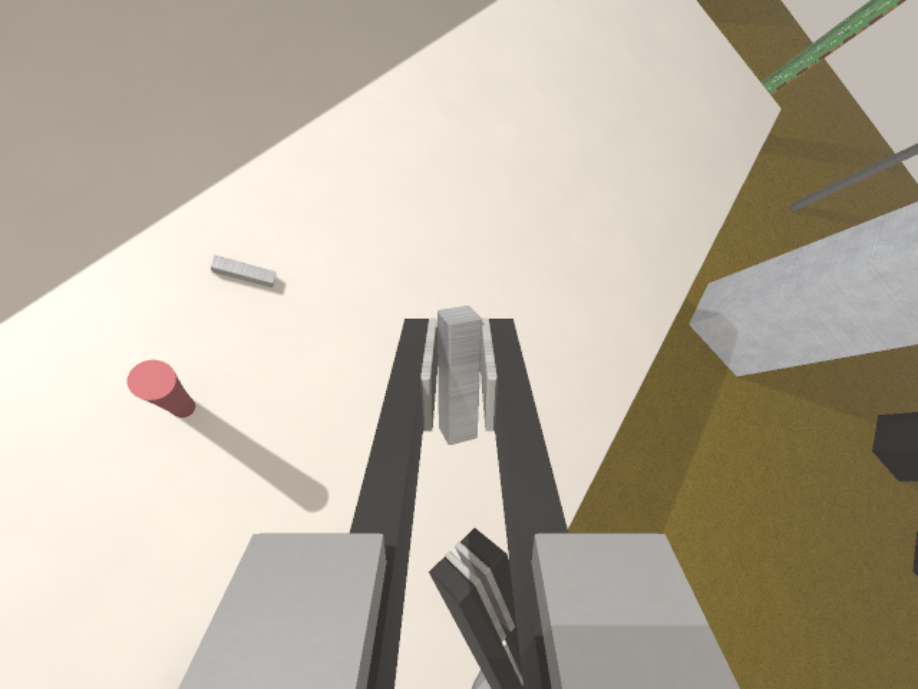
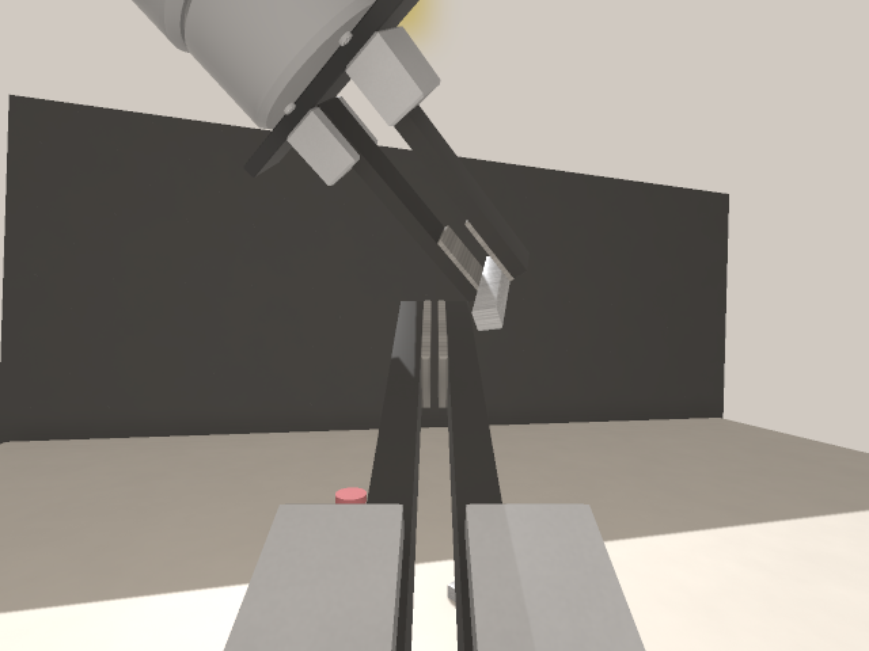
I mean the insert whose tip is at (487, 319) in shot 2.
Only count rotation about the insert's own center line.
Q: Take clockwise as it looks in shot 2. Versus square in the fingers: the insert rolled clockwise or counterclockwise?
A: Clockwise
